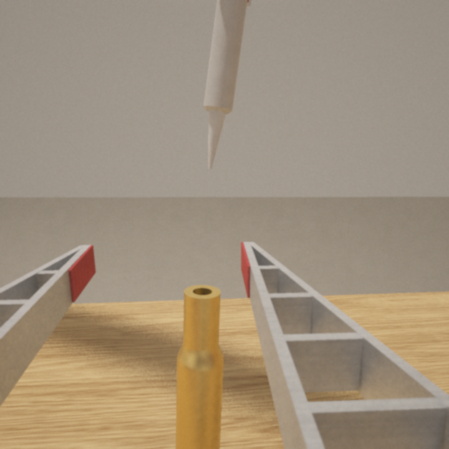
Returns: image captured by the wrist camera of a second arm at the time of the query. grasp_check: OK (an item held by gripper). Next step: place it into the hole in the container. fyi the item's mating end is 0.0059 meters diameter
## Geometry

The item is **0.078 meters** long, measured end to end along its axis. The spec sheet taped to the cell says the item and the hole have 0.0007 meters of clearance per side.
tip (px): (209, 168)
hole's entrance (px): (202, 291)
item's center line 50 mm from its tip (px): (230, 13)
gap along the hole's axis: 44.7 mm
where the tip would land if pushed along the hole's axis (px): (205, 292)
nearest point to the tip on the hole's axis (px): (206, 168)

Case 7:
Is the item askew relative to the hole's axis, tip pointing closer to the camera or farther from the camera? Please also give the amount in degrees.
closer, 4 degrees

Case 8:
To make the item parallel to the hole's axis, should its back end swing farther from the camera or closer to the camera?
closer

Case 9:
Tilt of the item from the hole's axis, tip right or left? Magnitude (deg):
left, 6 degrees

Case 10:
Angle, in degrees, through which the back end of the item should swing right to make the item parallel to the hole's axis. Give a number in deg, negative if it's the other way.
-6
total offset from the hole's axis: 1.7 mm
